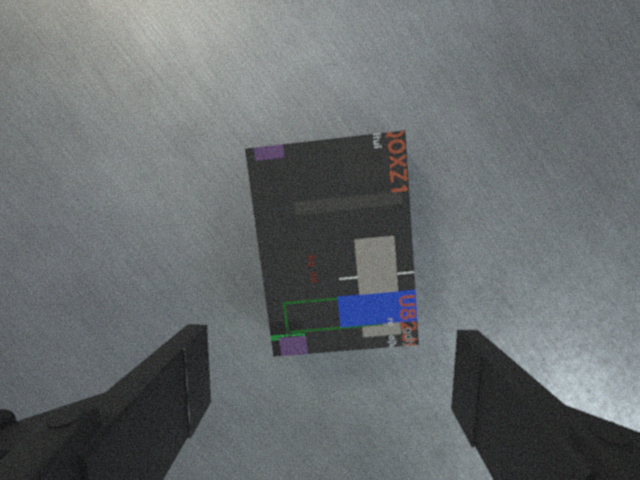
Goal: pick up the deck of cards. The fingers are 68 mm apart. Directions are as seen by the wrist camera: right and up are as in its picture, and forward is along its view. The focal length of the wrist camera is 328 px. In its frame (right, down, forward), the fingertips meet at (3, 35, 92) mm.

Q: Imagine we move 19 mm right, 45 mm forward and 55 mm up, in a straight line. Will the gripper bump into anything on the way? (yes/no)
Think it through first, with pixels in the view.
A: Path of the gripper's tip: (330, 366) to (371, 192)
Height above the table: 53 mm to -1 mm
After 50 mm, a finger hits the deck of cards at (271, 263).
Answer: yes

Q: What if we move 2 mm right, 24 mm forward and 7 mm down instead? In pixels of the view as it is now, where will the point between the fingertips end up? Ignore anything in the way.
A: (334, 359)

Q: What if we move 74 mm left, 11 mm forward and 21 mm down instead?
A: (92, 420)
